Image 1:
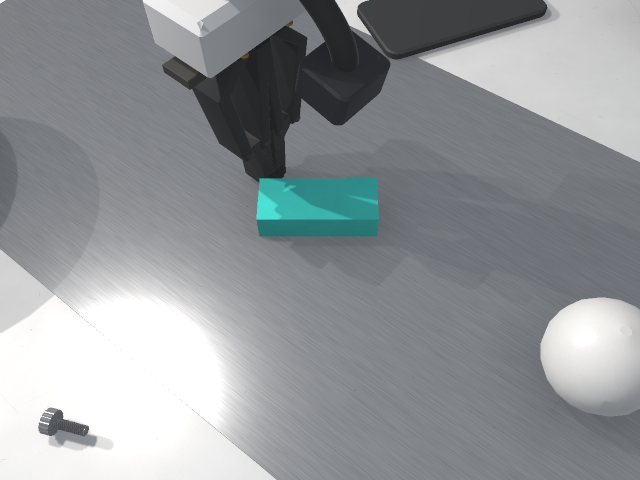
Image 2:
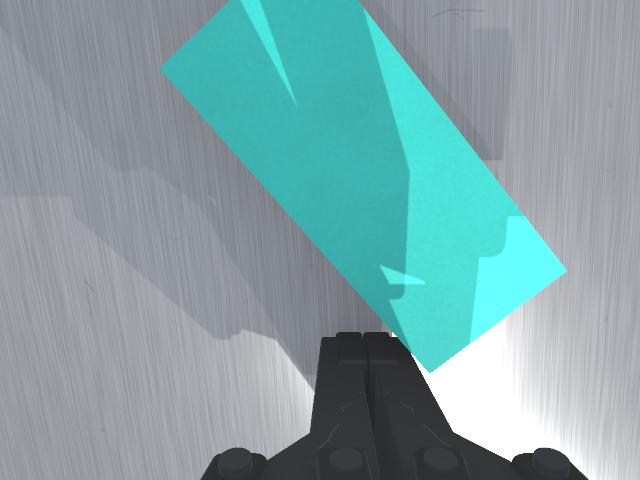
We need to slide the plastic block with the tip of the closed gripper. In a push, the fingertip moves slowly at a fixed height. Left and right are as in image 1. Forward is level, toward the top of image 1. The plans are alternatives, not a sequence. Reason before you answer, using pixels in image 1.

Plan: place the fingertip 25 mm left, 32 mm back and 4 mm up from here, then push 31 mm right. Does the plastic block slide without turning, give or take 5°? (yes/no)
Center of mass: (318, 207)
Path: (225, 205) to (271, 205)
Looking along the push, its line passes 1 mm left of the center of mass.
That leaves almost no lever to turn it.
Answer: yes

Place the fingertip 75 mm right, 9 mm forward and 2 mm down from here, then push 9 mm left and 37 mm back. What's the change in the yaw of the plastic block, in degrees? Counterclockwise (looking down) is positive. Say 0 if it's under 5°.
Center of mass: (318, 207)
Path: (370, 163) to (359, 204)
Looking along the push, its line passes 26 mm left of the center of mass.
Pushing on the left turns it clockwise.
Answer: -27
